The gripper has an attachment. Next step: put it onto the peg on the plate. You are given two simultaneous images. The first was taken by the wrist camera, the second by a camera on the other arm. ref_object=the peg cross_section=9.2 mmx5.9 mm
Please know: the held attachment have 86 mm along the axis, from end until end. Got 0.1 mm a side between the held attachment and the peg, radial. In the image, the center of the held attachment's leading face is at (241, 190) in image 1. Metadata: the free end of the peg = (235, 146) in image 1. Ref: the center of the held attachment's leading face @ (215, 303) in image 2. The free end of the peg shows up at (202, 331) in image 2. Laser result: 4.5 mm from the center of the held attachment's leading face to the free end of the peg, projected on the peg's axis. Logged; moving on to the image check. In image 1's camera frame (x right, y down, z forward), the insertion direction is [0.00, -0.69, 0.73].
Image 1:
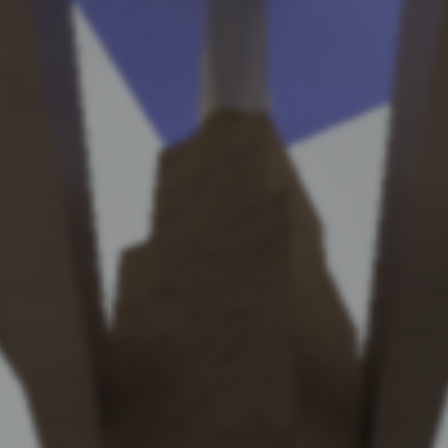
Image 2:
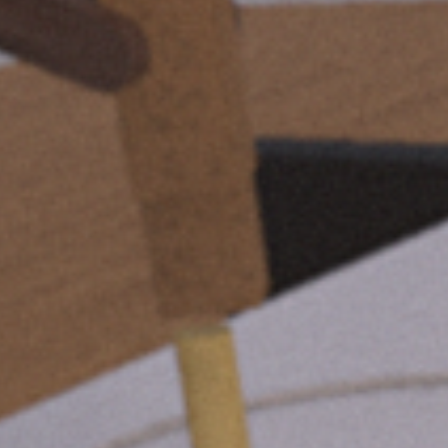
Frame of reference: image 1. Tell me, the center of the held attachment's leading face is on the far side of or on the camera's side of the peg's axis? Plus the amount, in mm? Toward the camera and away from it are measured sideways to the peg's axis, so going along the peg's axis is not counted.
far side, 2.7 mm
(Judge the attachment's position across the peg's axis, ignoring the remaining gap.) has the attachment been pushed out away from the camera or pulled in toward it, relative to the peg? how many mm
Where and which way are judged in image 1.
pushed out away from the camera, 2.7 mm
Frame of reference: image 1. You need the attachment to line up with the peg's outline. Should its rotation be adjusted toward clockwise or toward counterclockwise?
It should be adjusted toward counterclockwise.
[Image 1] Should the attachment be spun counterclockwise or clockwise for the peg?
Counterclockwise
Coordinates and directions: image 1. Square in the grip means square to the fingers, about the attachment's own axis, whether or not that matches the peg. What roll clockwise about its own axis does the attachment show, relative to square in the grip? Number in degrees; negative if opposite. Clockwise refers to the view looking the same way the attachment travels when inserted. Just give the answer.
-24
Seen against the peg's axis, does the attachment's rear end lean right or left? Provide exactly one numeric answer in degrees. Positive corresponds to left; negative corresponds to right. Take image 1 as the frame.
0
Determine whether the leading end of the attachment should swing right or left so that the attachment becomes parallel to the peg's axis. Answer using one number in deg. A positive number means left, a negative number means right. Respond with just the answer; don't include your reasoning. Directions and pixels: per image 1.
0
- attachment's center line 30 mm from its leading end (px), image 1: (240, 358)
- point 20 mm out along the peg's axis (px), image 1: (234, 245)
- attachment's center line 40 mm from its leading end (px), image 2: (173, 42)
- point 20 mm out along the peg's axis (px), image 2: (181, 205)
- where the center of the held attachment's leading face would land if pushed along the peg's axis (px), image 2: (219, 331)
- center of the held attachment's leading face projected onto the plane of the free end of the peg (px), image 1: (241, 169)
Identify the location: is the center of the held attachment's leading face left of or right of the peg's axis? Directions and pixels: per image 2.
right
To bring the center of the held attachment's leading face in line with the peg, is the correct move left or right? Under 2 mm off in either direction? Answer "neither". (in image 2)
left
